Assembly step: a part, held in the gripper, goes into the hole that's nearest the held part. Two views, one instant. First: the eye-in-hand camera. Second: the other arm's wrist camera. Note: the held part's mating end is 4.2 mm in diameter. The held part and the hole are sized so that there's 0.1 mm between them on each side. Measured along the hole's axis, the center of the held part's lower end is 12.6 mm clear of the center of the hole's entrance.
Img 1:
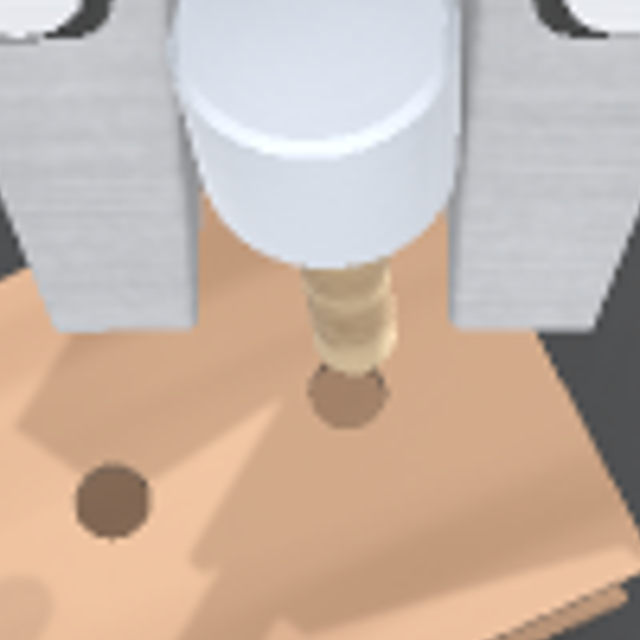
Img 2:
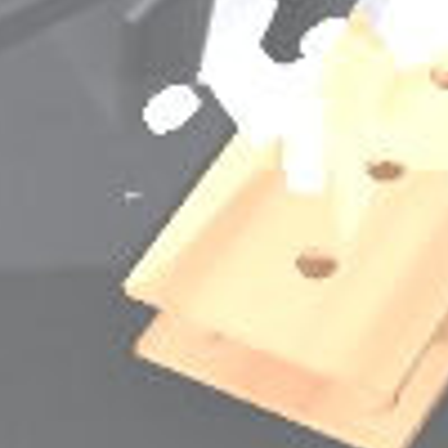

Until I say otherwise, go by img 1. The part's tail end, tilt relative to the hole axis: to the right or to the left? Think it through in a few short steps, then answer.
Tip at (355, 338)
30 mm back along its center line: (326, 131)
If it were straight, that would be at (383, 131)
The difference has a component of 55.8 px to the left
At about 24.41 px/mm, that's 55.8 / 24.41 = 2.3 mm
Its tail end leans asin(2.3 / 30) = 4° that way, so its tip points to the right
Answer: Left
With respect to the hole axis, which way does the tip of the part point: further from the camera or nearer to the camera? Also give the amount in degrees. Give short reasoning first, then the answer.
If it were straight, the part would be seen about 17° from end-on
It's seen about 17° from end-on
Its tail end leans 17 - 17 = 0°
Answer: 0°
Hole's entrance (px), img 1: (347, 392)
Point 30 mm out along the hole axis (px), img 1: (370, 219)
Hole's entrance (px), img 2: (317, 262)
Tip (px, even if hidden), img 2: (306, 181)
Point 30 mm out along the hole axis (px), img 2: (296, 67)
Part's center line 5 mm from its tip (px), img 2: (306, 147)
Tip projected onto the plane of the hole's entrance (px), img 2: (315, 259)
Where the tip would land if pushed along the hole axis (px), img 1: (346, 401)
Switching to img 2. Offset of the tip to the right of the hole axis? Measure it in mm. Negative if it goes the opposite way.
-0.2
